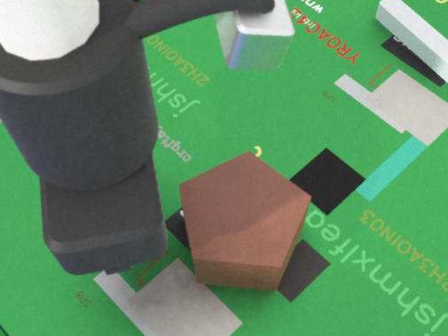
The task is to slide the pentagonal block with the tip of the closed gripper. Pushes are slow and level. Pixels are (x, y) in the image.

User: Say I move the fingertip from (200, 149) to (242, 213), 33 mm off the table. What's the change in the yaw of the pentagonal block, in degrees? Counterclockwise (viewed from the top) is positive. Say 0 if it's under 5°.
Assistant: 0

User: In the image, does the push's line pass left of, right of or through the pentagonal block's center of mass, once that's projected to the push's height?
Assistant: Through it

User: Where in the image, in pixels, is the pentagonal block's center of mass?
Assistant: (242, 224)

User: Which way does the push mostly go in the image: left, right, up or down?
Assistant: down
